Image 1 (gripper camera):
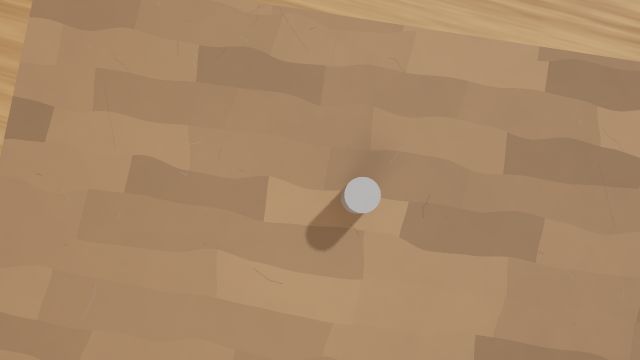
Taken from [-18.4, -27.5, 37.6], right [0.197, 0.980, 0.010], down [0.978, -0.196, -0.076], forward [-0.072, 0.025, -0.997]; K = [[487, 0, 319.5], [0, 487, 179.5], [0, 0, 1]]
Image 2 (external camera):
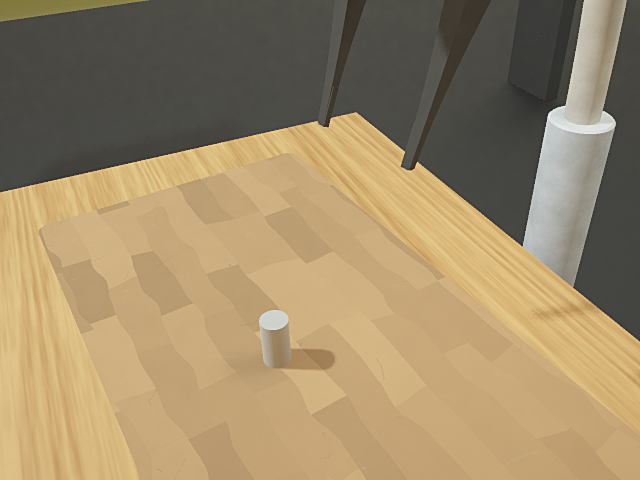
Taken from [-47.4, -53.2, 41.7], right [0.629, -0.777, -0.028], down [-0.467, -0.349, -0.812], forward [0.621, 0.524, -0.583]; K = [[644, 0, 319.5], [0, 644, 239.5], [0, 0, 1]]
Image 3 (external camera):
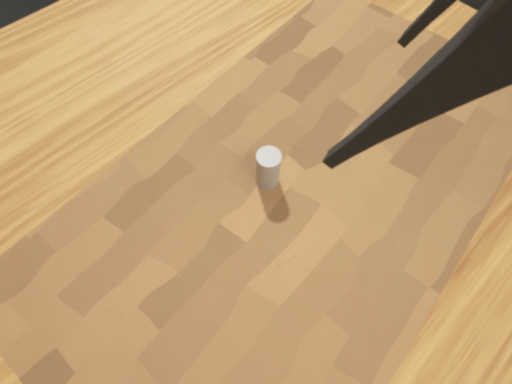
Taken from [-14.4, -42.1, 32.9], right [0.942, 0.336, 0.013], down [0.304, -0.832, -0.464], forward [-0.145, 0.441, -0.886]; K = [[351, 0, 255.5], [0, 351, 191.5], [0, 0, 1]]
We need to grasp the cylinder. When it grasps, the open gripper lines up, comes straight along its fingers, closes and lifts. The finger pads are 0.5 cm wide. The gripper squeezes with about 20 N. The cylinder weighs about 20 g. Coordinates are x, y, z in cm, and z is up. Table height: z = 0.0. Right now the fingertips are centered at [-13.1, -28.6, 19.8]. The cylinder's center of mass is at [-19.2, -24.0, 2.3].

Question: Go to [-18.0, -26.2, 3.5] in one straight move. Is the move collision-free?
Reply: Yes.
